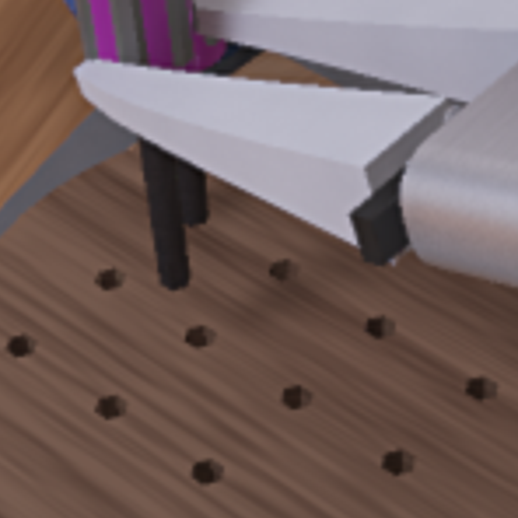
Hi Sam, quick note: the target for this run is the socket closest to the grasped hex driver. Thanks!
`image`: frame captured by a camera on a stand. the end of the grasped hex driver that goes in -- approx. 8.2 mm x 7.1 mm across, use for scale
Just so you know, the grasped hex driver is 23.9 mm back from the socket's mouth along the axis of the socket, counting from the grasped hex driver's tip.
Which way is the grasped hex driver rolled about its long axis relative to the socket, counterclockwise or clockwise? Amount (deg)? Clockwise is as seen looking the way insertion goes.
Unclear from this view: probably between 17.0 degrees clockwise and 20.0 degrees counterclockwise. I'd look again from closer, or from another side.
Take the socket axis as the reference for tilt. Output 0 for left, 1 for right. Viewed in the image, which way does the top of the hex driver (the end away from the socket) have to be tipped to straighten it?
1
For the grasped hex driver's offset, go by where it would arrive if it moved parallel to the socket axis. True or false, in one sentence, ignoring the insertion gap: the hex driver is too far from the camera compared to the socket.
False, it is not too far from the camera.
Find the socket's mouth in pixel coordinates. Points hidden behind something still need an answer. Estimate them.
(200, 336)
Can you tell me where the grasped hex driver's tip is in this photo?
(175, 281)
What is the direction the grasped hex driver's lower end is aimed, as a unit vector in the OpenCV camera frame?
[0.08, 0.68, 0.73]
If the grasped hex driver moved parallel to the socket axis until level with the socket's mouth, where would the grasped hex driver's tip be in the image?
(182, 347)
